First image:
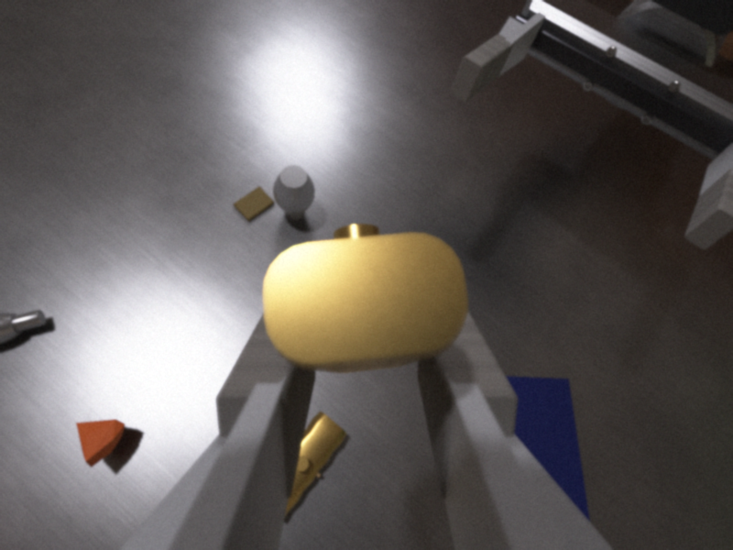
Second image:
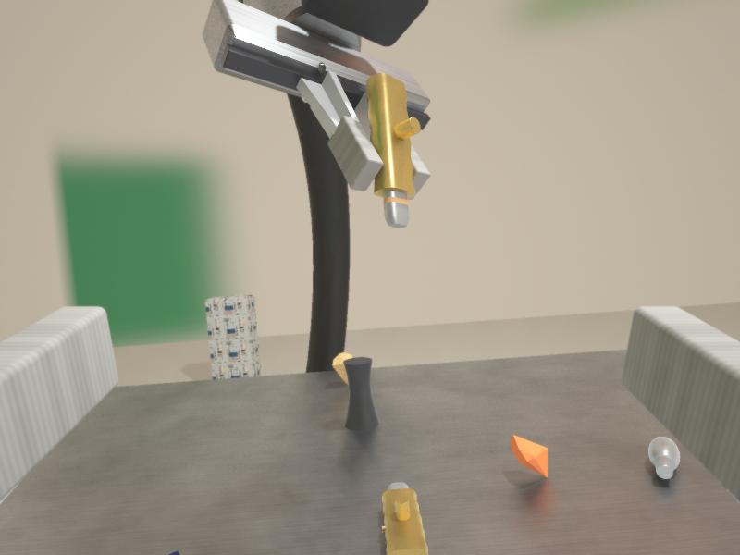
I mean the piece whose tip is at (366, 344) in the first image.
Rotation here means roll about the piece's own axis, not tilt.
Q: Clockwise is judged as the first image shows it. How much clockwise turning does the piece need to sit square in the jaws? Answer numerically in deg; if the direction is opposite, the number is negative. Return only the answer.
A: 5.9
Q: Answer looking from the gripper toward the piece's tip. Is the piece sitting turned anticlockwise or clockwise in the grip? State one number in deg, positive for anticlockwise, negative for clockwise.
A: 5.9
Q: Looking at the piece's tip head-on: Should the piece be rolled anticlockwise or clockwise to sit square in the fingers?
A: Anticlockwise
